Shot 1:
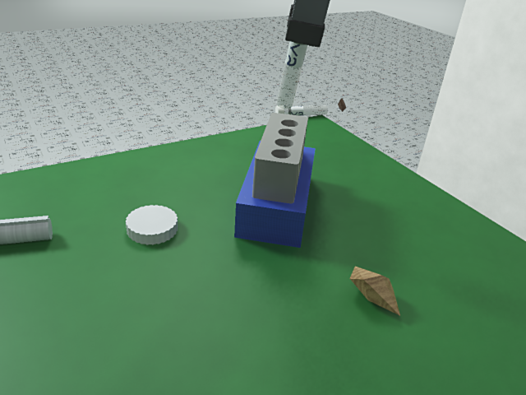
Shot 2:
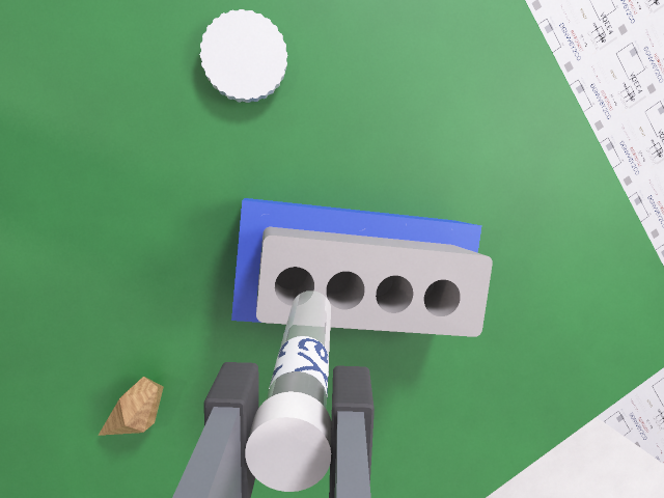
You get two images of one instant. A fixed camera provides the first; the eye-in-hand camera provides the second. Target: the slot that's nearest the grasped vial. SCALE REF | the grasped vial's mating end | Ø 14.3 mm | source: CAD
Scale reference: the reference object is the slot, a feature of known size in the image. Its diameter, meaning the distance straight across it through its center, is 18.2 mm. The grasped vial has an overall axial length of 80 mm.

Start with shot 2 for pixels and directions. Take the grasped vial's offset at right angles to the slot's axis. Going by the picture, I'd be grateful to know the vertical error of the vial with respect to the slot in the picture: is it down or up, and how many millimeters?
Up, 1.7 mm
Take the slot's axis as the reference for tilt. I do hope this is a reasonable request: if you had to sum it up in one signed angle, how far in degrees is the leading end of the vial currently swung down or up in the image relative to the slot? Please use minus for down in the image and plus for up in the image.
+6.4°
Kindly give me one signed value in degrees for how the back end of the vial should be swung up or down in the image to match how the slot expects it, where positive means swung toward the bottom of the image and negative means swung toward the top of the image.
-6.4°
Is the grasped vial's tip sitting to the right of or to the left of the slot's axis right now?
Right
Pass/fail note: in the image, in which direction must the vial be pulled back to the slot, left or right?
Left
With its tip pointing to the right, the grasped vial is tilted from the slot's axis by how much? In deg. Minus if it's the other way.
9.1
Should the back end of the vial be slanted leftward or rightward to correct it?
It should be slanted rightward.
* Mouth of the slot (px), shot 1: [281, 153]
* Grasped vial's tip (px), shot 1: [284, 105]
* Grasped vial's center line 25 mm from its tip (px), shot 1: [290, 79]
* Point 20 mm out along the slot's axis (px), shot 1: [283, 133]
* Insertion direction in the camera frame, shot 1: [-0.07, 0.84, 0.54]
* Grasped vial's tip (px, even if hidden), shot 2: [311, 308]
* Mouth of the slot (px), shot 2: [294, 286]
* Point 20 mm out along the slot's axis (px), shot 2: [297, 296]
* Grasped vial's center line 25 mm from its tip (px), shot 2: [306, 338]
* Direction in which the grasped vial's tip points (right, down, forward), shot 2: [0.02, -0.24, 0.97]
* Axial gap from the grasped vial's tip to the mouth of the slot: 46.1 mm
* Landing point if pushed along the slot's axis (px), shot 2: [301, 282]
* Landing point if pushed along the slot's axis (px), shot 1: [279, 152]
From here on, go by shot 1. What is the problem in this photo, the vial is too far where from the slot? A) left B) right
A
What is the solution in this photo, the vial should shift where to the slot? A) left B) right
B
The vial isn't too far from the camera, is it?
Yes, it is.
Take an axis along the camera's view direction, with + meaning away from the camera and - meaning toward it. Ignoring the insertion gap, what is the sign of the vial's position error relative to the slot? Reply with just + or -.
+
